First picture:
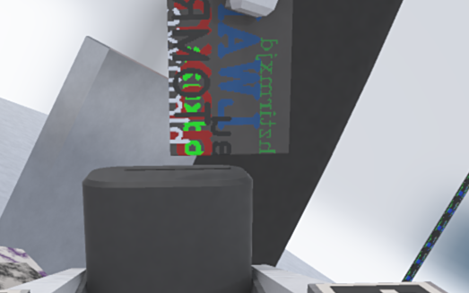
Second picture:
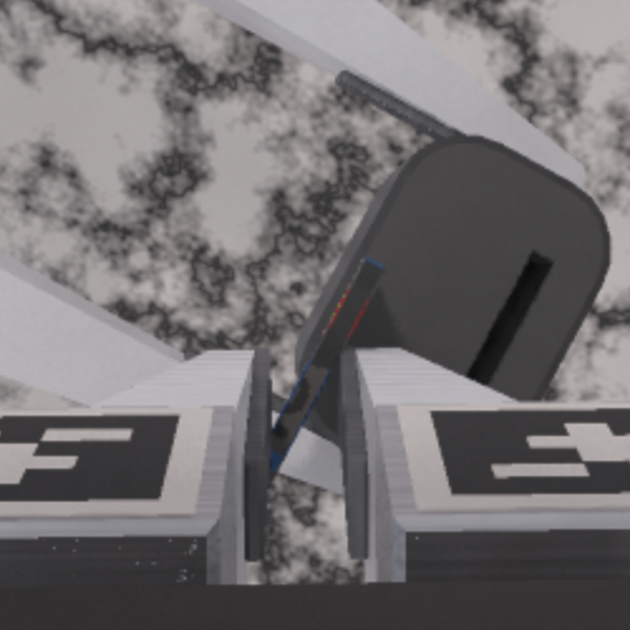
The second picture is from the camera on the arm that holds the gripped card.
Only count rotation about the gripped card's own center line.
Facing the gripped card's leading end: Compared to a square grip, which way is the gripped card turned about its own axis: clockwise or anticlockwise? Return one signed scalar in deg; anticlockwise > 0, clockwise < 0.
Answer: 29

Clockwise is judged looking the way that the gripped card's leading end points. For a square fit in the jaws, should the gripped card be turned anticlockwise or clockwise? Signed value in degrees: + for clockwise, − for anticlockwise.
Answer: -29

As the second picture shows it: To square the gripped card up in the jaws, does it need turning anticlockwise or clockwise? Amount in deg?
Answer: anticlockwise, 29 degrees
